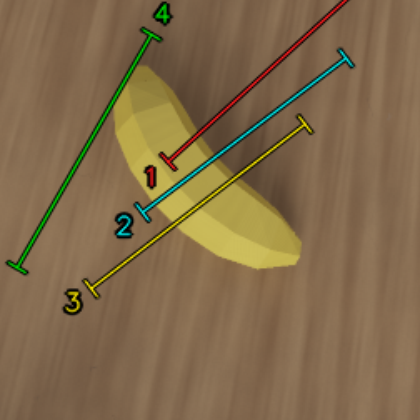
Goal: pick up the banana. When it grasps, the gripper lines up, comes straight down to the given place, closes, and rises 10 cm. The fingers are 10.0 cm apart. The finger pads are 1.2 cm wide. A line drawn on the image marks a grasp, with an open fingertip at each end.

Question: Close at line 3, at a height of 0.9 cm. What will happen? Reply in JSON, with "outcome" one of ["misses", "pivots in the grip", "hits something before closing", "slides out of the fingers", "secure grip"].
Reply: {"outcome": "secure grip"}
